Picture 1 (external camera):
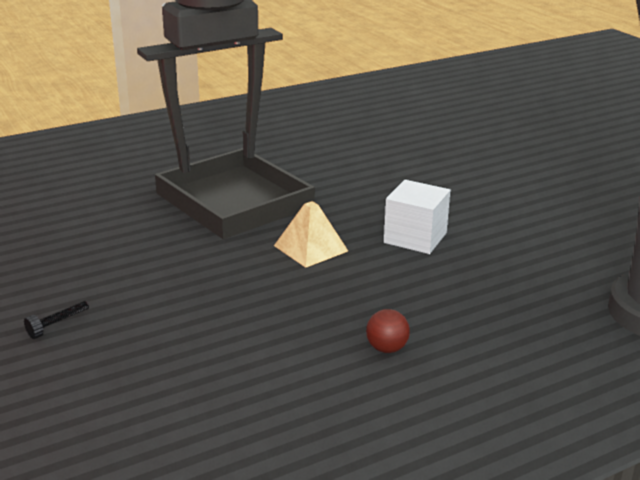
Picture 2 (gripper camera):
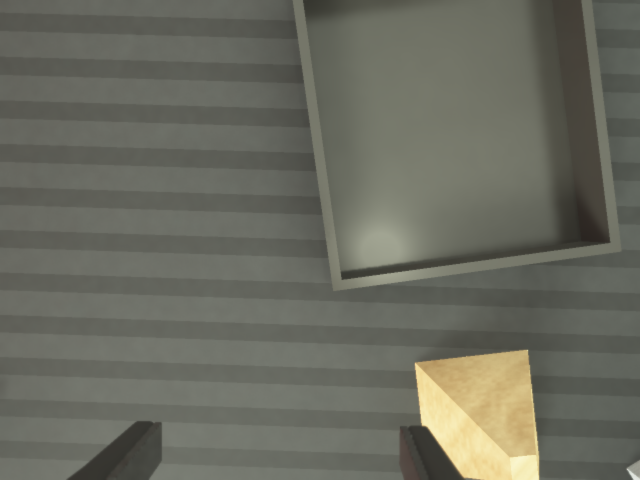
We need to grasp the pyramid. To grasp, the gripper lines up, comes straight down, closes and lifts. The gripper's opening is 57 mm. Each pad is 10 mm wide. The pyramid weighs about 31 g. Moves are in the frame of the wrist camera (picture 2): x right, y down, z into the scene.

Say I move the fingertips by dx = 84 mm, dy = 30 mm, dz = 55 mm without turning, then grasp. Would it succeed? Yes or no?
Yes
